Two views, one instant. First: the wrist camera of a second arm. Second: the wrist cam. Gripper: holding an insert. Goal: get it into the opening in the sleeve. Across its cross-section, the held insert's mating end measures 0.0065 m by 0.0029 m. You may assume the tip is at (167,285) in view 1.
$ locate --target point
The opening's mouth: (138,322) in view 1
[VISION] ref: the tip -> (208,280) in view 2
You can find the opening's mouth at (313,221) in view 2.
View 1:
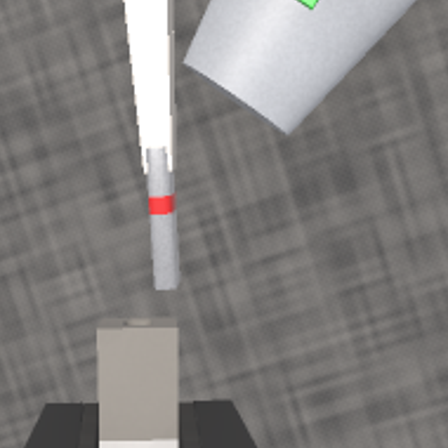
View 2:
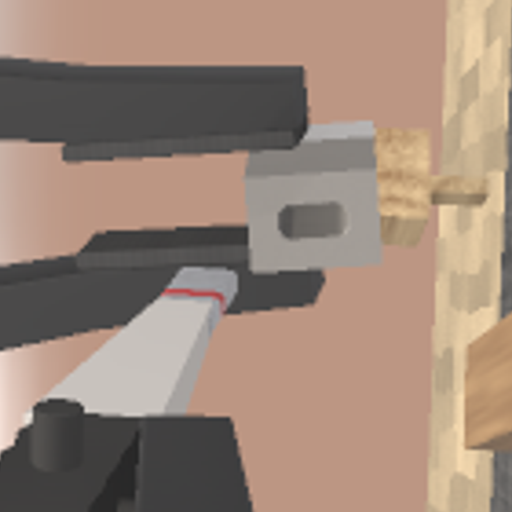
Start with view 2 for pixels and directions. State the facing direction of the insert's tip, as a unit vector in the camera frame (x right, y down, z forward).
[0.18, -0.24, 0.95]
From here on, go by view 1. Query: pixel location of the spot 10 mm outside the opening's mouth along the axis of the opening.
(137,251)
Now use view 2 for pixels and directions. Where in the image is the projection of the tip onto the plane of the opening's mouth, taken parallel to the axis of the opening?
(212,264)
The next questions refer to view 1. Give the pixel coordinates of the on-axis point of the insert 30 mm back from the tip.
(152,41)
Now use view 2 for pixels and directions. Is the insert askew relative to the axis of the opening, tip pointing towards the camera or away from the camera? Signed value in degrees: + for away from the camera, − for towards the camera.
2
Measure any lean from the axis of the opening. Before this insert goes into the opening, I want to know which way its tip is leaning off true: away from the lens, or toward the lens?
Away from the lens
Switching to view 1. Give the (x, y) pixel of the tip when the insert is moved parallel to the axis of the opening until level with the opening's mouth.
(168,331)
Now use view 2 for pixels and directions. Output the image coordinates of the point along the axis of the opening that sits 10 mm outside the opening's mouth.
(312,247)
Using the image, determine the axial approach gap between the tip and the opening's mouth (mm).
6.0 mm
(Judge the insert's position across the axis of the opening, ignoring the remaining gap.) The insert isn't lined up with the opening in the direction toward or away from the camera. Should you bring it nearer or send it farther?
Nearer
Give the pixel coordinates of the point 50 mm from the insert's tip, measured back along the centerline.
(110,428)
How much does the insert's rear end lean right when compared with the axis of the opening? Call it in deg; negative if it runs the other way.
-6
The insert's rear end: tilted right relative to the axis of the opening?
no
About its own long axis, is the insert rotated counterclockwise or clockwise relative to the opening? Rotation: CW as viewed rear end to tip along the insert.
clockwise
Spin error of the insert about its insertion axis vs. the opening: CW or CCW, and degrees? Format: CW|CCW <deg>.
CW 6
